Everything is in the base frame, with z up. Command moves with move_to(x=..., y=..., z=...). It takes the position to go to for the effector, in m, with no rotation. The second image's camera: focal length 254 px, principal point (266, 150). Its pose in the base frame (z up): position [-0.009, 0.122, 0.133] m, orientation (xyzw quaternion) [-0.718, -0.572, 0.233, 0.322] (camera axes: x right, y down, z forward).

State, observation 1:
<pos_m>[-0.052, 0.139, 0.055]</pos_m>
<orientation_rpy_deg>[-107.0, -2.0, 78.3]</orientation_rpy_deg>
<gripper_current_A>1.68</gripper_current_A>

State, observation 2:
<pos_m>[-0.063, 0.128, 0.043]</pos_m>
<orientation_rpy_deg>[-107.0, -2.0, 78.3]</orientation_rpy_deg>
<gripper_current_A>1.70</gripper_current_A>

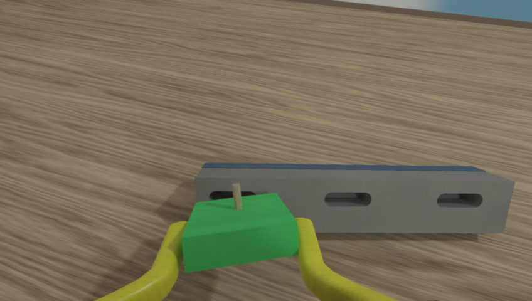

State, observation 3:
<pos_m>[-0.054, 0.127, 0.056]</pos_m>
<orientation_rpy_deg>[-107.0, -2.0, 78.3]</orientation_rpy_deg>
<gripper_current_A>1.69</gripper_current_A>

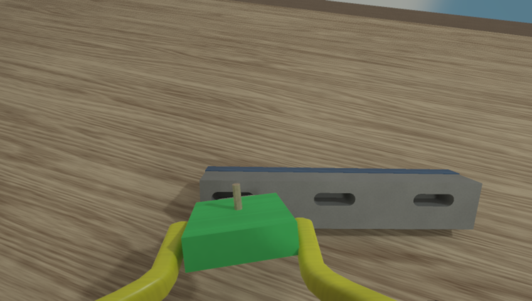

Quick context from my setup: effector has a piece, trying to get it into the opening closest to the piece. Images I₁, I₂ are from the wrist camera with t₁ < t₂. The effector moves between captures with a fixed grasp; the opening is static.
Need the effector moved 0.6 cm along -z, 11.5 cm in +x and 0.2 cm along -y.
move_to(x=0.061, y=0.125, z=0.050)

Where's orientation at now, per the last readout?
[-107.0, -2.0, 78.3]

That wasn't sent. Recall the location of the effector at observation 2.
[-0.063, 0.128, 0.043]
